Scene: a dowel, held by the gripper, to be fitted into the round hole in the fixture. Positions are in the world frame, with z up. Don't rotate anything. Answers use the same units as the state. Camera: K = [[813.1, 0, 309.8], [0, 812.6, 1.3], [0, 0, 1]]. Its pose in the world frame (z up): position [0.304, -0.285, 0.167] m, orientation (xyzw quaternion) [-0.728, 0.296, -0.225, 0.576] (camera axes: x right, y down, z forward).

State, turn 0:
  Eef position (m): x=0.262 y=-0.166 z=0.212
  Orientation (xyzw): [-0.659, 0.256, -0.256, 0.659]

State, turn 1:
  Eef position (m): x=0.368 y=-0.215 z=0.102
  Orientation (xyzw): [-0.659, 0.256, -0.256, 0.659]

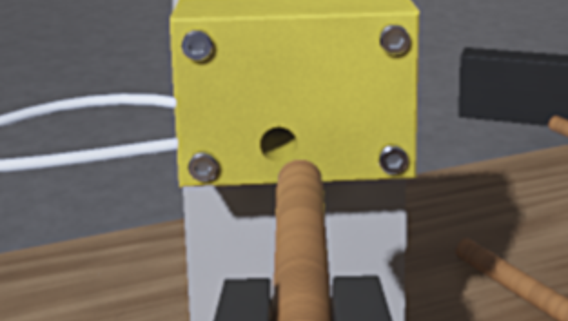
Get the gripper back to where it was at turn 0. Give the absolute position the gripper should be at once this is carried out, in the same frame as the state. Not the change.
x=0.262 y=-0.166 z=0.212
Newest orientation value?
[-0.659, 0.256, -0.256, 0.659]
